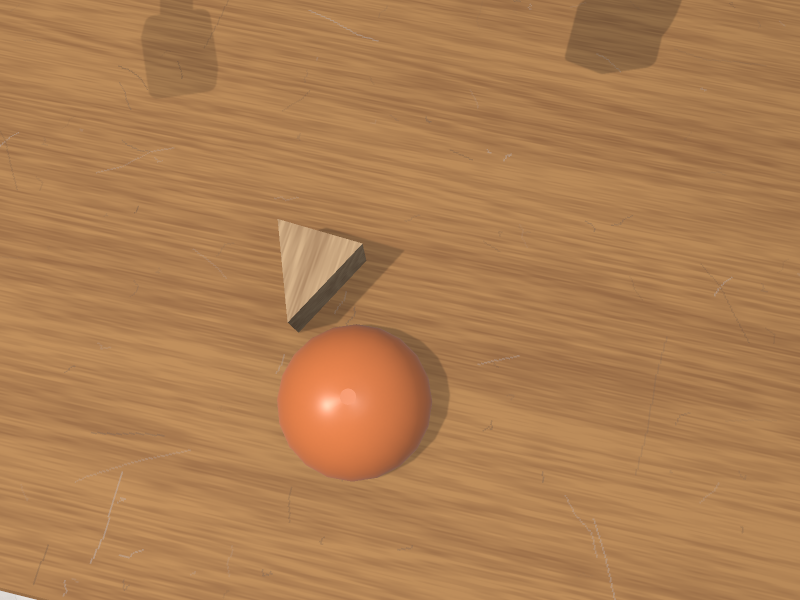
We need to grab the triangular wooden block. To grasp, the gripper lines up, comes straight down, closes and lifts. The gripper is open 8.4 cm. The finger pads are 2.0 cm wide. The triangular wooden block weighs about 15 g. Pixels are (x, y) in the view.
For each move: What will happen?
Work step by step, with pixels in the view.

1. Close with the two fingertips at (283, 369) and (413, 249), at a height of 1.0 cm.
Way in: a finger hits the dome at (290, 382).
Answer: A finger hits the dome on the way in.
